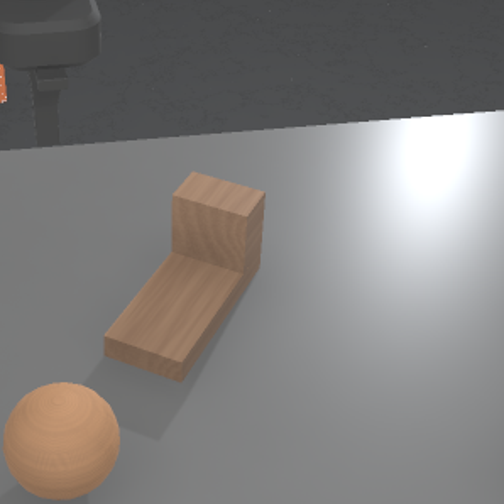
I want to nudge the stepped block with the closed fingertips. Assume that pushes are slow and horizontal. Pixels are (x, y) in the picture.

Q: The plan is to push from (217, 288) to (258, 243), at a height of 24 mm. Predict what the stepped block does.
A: It slides, and turns counterclockwise by about 30° (seen from above).
